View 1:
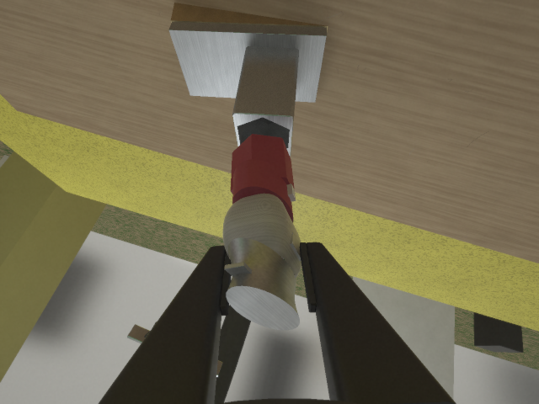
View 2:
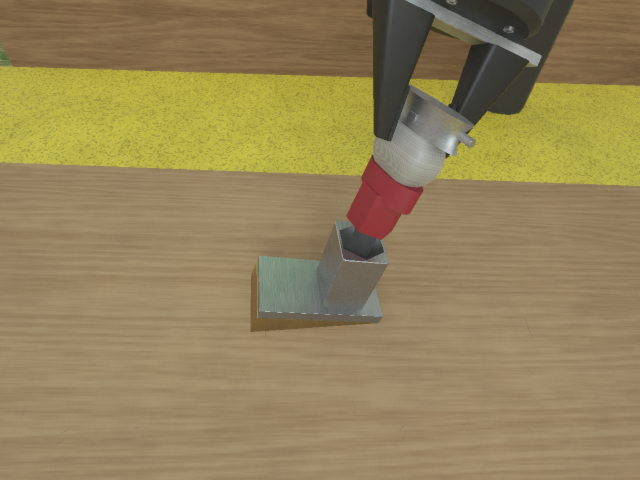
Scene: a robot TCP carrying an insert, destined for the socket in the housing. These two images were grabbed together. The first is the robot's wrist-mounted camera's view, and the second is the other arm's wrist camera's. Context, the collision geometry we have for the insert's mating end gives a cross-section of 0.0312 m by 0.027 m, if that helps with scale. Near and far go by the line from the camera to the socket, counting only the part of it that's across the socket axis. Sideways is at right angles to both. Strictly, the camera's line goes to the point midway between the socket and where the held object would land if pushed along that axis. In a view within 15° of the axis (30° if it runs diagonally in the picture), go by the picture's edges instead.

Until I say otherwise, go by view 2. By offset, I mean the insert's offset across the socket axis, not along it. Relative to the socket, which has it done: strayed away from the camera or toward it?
away

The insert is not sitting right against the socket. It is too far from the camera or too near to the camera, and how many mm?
Too far from the camera, by 2.1 mm.

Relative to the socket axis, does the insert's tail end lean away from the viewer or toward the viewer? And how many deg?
12° away

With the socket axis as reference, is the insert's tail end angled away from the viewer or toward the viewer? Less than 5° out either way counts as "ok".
away

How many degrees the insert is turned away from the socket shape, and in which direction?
18° counterclockwise

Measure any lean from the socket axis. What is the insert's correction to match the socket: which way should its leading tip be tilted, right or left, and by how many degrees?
Right, 2 degrees

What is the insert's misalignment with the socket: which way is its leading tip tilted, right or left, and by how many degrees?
Left, 2 degrees

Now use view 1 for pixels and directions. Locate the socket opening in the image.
(263, 137)

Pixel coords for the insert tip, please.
(262, 154)

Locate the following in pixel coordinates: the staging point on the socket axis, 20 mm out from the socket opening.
(259, 168)

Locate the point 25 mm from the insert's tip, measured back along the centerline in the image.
(263, 191)

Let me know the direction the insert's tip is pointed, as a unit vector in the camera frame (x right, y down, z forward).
[-0.03, -0.80, 0.60]

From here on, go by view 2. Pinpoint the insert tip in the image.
(368, 225)

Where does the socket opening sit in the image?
(361, 241)

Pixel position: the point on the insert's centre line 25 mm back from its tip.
(386, 191)

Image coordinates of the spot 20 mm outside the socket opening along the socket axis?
(372, 218)

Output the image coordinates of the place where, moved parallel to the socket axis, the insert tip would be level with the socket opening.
(361, 238)

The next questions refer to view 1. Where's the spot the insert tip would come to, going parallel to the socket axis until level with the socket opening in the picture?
(264, 135)

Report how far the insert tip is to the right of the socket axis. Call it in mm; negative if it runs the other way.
0.3

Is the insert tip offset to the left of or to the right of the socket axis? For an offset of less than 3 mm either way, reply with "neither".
neither
